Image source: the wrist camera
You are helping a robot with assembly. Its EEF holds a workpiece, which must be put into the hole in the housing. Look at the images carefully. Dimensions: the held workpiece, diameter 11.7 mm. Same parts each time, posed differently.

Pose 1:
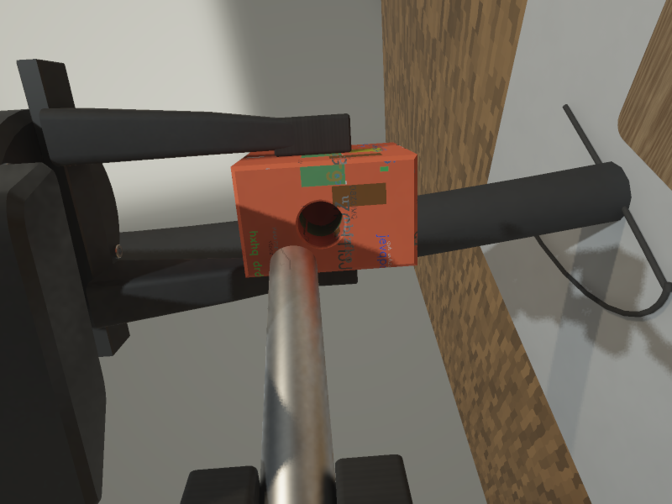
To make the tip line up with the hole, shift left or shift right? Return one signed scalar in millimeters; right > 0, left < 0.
6.4
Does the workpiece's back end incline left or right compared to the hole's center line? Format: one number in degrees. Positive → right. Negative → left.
4.5
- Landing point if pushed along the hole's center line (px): [294, 255]
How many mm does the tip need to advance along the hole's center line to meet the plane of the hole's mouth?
Hard to tell when looking along the axis: probably 0 to 12 mm. A look from the side would help.

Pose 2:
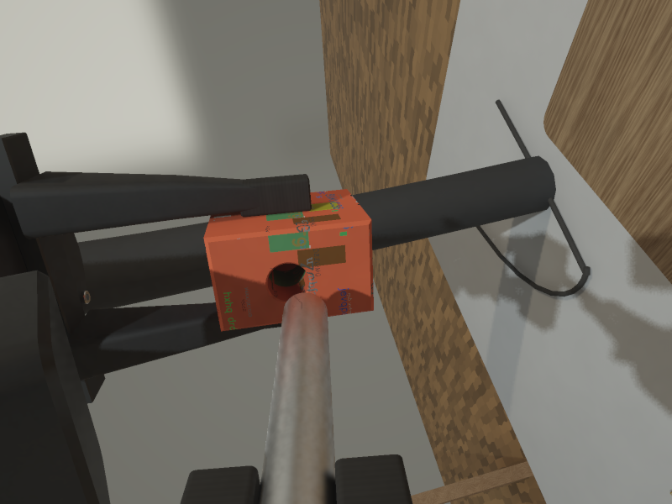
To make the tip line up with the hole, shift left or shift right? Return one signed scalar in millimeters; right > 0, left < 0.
-3.1
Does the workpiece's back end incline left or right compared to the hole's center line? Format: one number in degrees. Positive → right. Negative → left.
-7.0
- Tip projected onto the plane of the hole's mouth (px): [300, 290]
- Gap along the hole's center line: 13.2 mm

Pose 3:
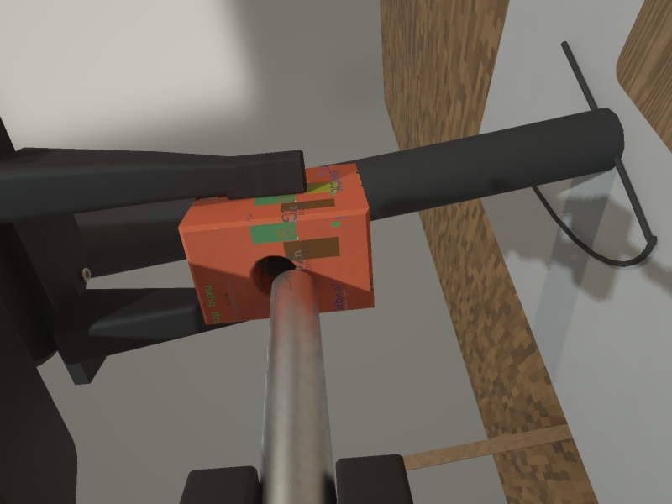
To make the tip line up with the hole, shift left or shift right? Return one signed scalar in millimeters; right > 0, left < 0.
-5.1
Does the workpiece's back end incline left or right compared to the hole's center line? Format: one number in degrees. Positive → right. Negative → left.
2.3
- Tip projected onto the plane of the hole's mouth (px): [294, 285]
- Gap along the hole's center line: 1.7 mm

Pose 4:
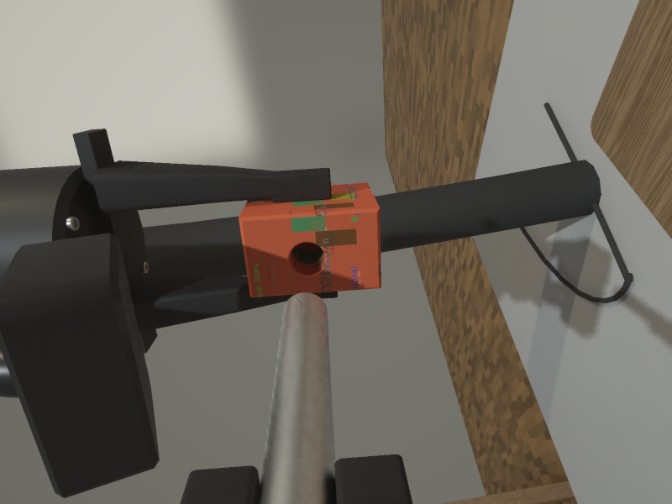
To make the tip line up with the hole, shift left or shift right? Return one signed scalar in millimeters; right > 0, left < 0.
0.0
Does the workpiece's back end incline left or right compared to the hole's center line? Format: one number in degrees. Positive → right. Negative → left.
0.0
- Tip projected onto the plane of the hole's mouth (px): [307, 259]
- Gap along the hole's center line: 36.7 mm

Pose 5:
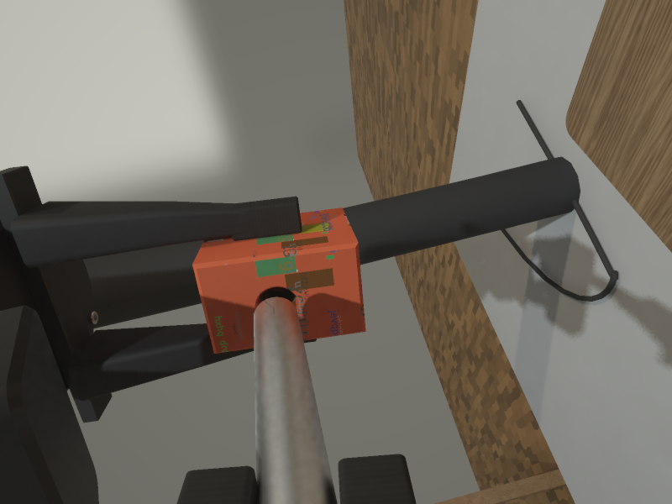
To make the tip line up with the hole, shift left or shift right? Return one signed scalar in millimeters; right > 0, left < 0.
0.5
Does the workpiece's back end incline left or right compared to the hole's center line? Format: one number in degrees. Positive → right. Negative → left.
3.8
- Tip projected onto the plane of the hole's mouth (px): [276, 296]
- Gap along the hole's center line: 11.9 mm

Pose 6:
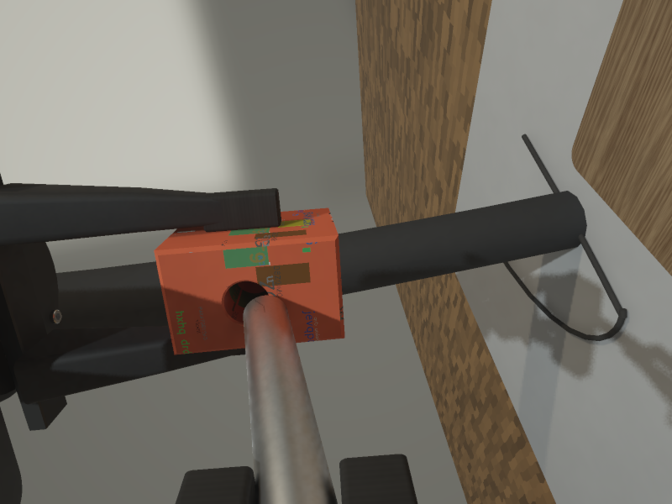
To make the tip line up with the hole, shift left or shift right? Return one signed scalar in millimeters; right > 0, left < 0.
-5.4
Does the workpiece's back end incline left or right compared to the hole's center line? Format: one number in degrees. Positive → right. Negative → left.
8.9
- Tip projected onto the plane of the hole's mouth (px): [265, 313]
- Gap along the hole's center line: 1.3 mm

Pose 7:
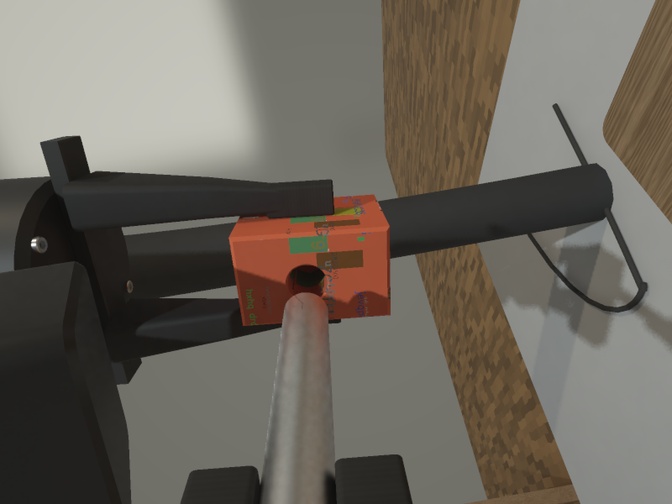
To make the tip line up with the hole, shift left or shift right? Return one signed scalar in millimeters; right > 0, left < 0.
0.1
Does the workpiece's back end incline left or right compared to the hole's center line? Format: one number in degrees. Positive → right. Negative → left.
-0.2
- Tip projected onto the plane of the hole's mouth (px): [307, 283]
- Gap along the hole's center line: 17.3 mm

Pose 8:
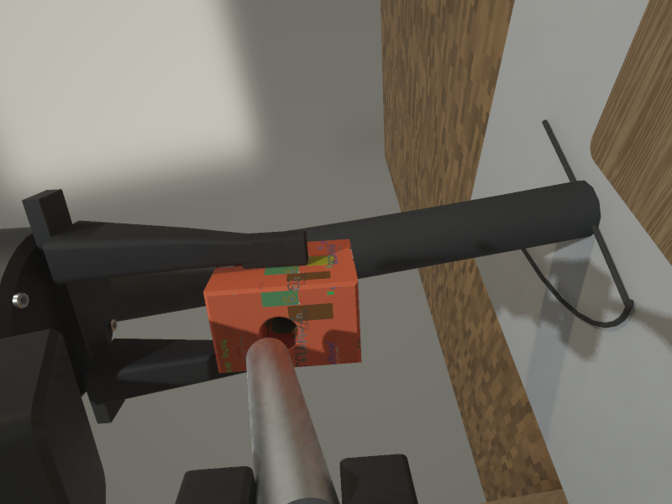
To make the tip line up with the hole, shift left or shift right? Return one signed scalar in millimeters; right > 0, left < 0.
2.4
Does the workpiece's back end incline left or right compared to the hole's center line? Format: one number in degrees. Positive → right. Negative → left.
7.7
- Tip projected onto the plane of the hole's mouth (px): [273, 322]
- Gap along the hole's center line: 18.8 mm
